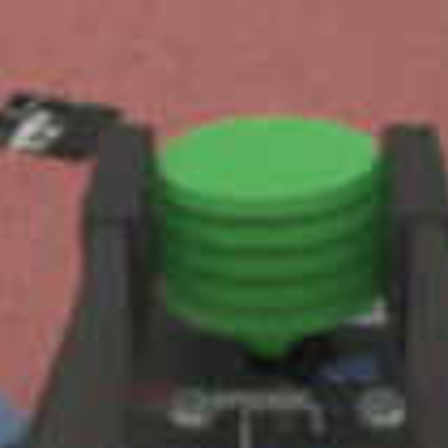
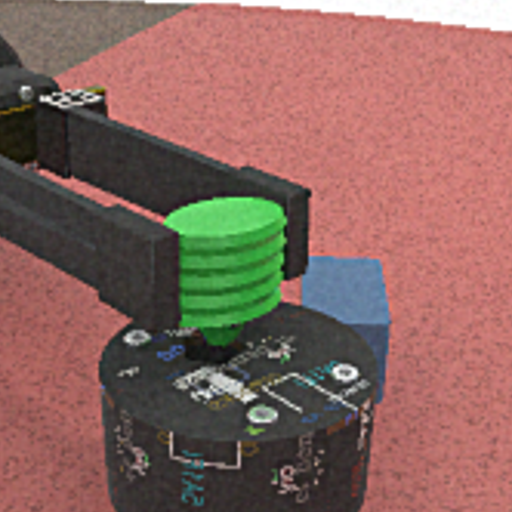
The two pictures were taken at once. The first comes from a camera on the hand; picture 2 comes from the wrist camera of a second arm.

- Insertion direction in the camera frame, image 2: [-0.01, 0.85, 0.53]
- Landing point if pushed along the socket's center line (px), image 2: [220, 344]
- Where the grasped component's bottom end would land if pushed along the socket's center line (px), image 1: [274, 347]
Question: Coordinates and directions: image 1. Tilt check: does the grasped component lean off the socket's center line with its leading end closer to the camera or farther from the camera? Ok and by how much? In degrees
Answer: 0 degrees
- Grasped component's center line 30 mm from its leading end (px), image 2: [224, 226]
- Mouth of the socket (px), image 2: [212, 347]
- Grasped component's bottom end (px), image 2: [220, 340]
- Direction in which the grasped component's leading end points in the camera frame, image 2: [-0.04, 0.86, 0.51]
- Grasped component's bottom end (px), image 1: [274, 341]
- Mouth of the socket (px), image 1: [291, 347]
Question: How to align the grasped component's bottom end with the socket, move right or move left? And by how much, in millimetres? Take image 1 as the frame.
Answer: Right, 2.6 mm
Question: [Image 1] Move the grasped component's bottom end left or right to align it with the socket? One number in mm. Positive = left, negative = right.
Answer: -2.6
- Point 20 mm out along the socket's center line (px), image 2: [212, 274]
